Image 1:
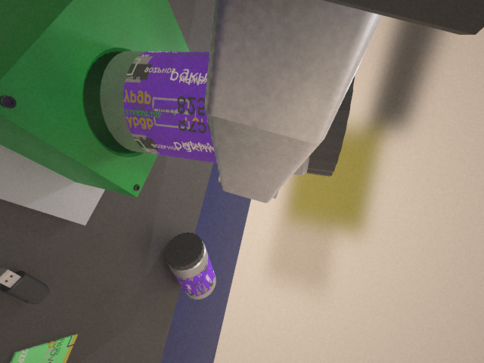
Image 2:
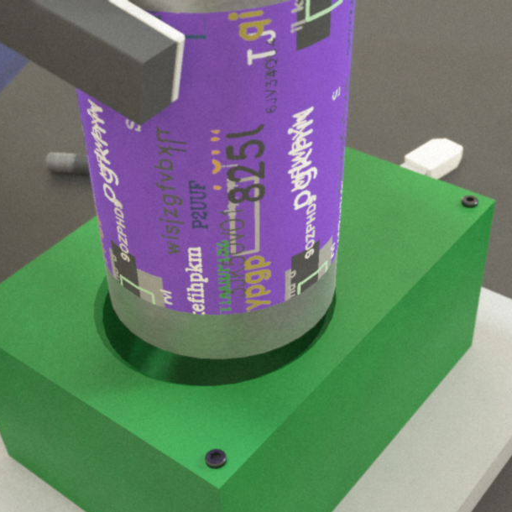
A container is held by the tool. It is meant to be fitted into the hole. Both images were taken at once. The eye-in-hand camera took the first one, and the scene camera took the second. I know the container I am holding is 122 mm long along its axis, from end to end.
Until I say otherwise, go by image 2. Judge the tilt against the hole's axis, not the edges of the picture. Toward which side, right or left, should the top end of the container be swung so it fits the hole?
left
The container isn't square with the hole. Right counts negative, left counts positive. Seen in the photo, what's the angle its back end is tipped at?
-2.7°
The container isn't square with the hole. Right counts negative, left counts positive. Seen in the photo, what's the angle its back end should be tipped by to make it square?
2.7°
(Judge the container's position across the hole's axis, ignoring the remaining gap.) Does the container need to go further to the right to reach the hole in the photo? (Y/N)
N
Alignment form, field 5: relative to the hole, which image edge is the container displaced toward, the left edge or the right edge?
Right edge
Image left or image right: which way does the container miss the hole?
Image right
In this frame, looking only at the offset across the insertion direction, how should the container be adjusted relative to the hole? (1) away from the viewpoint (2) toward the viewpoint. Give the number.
2
